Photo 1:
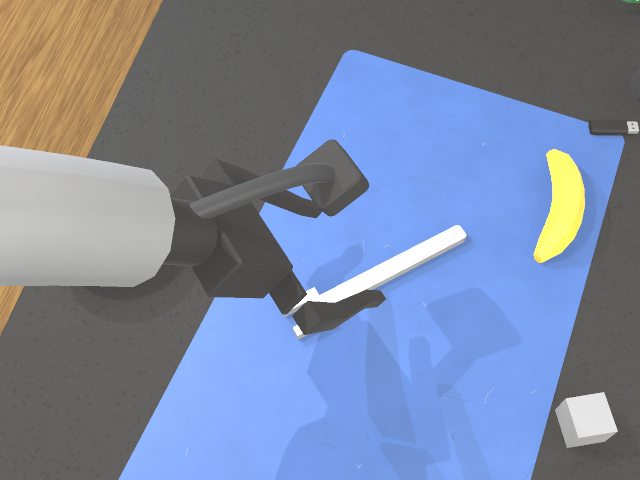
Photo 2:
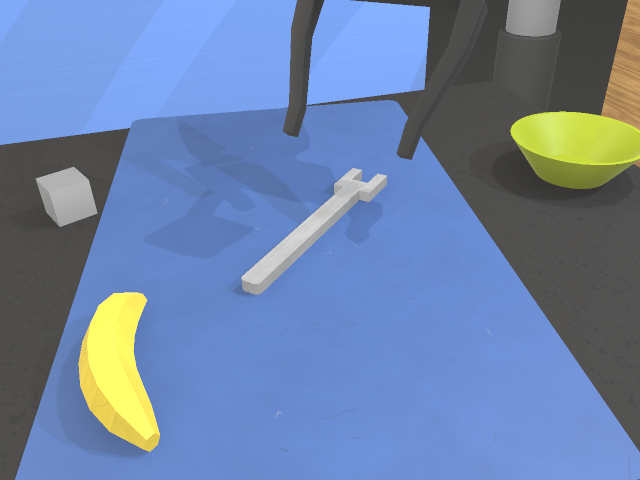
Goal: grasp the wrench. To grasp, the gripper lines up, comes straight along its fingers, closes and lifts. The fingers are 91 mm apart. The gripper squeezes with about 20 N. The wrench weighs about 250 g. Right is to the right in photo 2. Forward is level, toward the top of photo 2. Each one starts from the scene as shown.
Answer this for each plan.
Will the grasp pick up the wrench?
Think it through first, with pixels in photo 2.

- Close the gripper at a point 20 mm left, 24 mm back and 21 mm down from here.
Open fingertips: (270, 171) and (373, 195)
Their height above the table: 43 mm
Way in: clear.
Between the pads: nothing. They close 39 mm short of it.
Answer: No

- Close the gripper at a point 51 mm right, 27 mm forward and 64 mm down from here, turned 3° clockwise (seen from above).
Open fingertips: (356, 186) and (450, 210)
Their height above the table: 0 mm
Way in: a finger hits the wrench at (362, 170).
Answer: No

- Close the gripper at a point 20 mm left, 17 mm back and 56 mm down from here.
Open fingertips: (274, 204) and (372, 229)
Their height above the table: 8 mm
Way in: clear.
The fingers overlap it by 6 mm from their tips.
Width at the pads: 15 mm
Once gripped, the pads press on it head-on.
Weight: about 250 g
Center of mass: (323, 219)
The pads can hold that.
Answer: Yes

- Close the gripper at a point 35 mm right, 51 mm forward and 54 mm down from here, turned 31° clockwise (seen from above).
Open fingertips: (354, 157) and (412, 195)
Their height above the table: 10 mm
Way in: clear.
The fingers overlap it by 2 mm from their tips.
They meet a corner or a slope.
That's too steep for friction to hold.
Answer: No

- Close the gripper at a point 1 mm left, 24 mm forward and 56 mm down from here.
Open fingertips: (298, 181) and (391, 203)
Their height above the table: 8 mm
Way in: clear.
The fingers overlap it by 6 mm from their tips.
Width at the pads: 33 mm
Once gripped, the pads press on it head-on.
Weight: about 250 g
Center of mass: (323, 219)
The pads can hold that.
Answer: Yes

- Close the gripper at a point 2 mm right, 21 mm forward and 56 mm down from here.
Open fingertips: (301, 183) and (395, 205)
Their height above the table: 8 mm
Way in: clear.
The fingers overlap it by 6 mm from their tips.
Width at the pads: 15 mm
Once gripped, the pads press on it head-on.
Weight: about 250 g
Center of mass: (323, 219)
The pads can hold that.
Answer: Yes

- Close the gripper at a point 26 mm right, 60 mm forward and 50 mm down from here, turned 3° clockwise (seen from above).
Open fingertips: (328, 157) and (416, 178)
Their height above the table: 14 mm
Way in: clear.
Between the pads: nothing. They close 4 mm short of it.
Answer: No

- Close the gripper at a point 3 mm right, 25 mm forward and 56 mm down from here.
Open fingertips: (302, 181) and (395, 203)
Their height above the table: 8 mm
Way in: clear.
The fingers overlap it by 6 mm from their tips.
Width at the pads: 34 mm
Once gripped, the pads press on it head-on.
Weight: about 250 g
Center of mass: (323, 219)
The pads can hold that.
Answer: Yes
